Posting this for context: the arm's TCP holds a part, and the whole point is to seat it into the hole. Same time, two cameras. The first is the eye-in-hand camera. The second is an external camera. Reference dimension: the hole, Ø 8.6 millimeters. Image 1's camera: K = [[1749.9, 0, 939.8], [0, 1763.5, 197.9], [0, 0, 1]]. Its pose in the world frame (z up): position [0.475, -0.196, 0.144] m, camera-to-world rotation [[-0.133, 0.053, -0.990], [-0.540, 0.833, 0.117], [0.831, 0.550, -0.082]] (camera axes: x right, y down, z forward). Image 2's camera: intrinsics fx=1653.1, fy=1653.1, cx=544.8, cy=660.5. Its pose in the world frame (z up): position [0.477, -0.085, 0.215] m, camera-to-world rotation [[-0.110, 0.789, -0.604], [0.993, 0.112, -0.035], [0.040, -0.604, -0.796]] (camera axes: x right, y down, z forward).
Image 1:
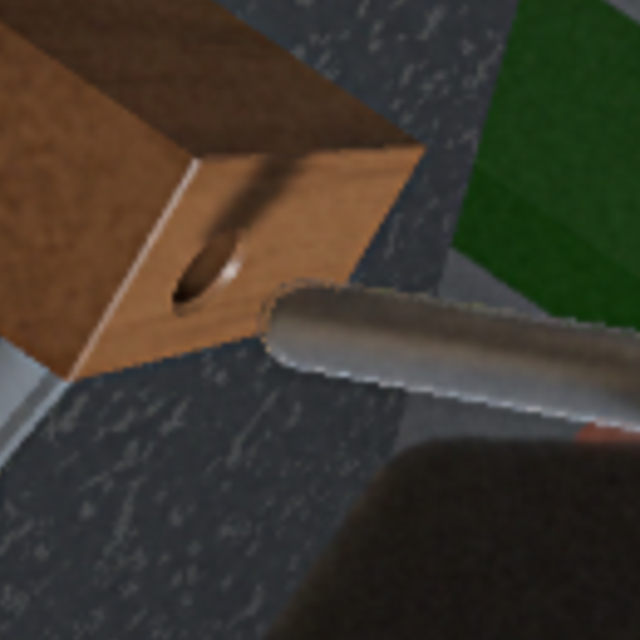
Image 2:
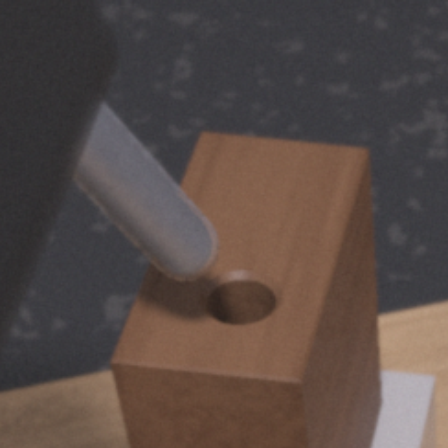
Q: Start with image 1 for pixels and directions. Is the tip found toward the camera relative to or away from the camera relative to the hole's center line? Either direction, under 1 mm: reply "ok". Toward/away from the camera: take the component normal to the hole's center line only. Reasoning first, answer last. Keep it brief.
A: Image 1: tip at [269, 316], hole at [211, 271]
Image 2: tip at [203, 266], hole at [240, 297]
Let g be the gap along the axis, d the offset away from image 1's camera, and s the offset downward in image 1
s ≈ 0.4 mm
In image 1 it looks 6.3 mm out along the axis: 0.93 g + 0.37 d = 6.3
In image 2 it looks -3.7 mm across the axis (right is positive): 0.64 d + 0.77 s = -3.7
Solving: g = 9.3 mm, d = -6.3 mm
So: Toward

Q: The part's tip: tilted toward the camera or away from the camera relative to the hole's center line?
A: Away

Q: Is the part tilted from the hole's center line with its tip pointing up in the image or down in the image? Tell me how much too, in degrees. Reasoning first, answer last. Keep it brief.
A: Tip at [269, 316]
30 mm back along its center line: [563, 368]
If it were straight, that would be at [539, 505]
The difference has a component of 123.3 px up in the image
At about 11.89 px/mm, that's 123.3 / 11.89 = 10.4 mm
Its tail end leans asin(10.4 / 30) = 20° that way, so its tip points down in the image
So: Down, 20°
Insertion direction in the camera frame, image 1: [-0.83, -0.55, 0.08]
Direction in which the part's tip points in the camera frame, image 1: [-0.95, -0.13, 0.29]
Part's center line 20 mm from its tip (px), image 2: [95, 149]
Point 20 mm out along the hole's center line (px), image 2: [221, 161]
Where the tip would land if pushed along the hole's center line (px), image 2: [213, 327]
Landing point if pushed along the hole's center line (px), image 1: [186, 258]
